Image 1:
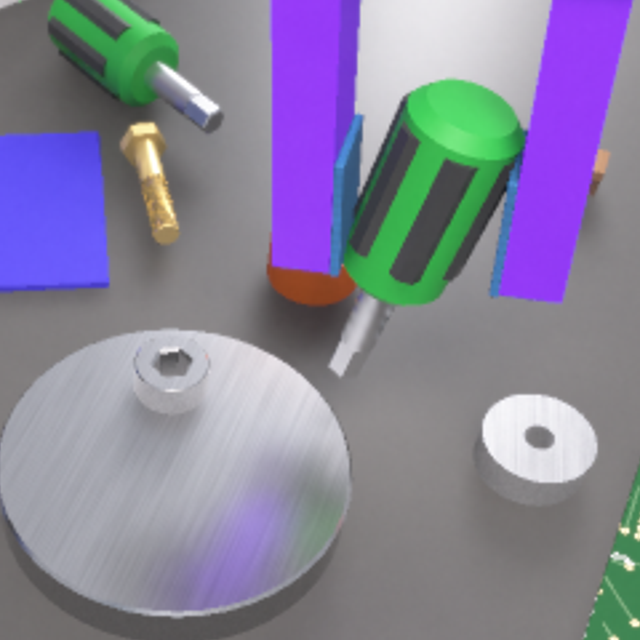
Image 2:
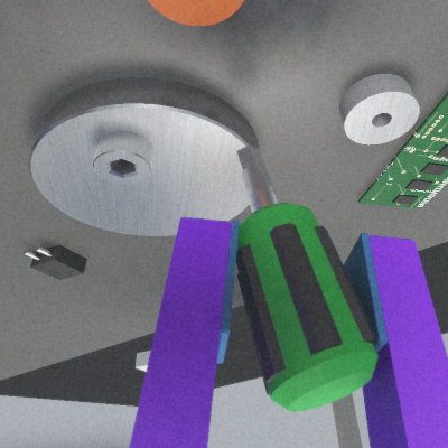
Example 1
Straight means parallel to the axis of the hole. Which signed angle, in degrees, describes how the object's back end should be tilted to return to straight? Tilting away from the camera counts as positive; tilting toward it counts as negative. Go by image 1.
-5°

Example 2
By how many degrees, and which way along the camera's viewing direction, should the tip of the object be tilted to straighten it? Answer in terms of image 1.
5° away from the camera

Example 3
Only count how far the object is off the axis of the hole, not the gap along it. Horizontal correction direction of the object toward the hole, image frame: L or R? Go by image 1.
L

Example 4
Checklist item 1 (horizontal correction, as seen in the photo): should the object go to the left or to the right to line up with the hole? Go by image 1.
Left

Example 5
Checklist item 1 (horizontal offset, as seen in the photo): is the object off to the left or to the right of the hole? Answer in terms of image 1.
Right

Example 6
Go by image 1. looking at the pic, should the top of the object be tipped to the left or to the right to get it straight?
left

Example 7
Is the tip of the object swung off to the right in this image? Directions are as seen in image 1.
No.

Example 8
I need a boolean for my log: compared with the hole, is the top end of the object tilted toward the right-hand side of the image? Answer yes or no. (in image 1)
yes
